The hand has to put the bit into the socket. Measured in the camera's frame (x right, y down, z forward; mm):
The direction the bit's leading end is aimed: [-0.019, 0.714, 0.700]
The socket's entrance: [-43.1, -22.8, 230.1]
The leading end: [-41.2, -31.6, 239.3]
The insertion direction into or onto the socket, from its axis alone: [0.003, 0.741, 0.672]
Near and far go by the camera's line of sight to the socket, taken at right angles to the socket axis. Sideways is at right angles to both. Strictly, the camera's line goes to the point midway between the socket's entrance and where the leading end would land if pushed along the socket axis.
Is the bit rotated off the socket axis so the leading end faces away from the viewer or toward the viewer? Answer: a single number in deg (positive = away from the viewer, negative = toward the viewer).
2
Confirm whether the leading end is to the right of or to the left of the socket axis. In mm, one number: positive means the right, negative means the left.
4.6
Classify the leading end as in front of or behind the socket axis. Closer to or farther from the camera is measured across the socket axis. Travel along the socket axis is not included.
Behind
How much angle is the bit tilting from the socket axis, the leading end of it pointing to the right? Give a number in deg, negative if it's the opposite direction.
-1
